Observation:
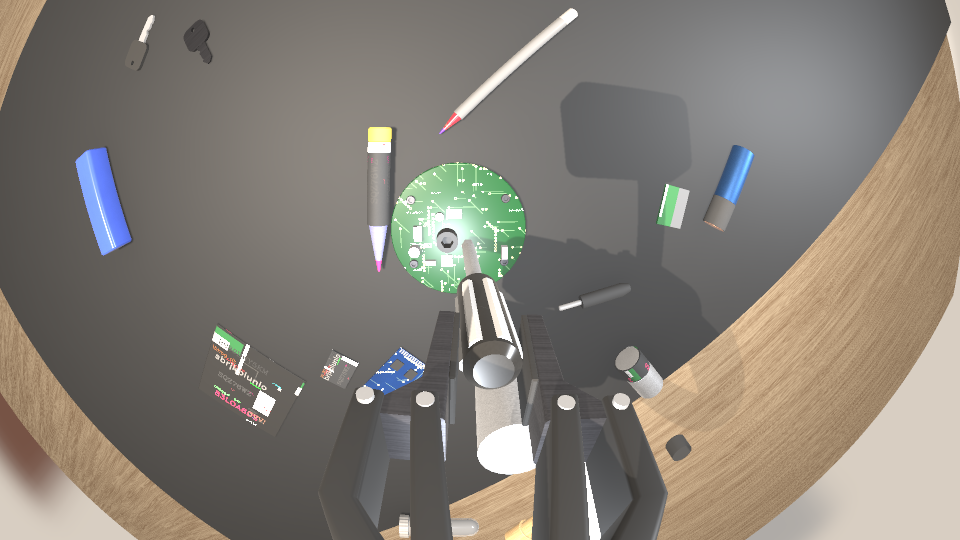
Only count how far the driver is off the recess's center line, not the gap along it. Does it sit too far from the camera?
Yes.
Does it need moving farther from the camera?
No.
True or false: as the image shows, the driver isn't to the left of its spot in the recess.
True
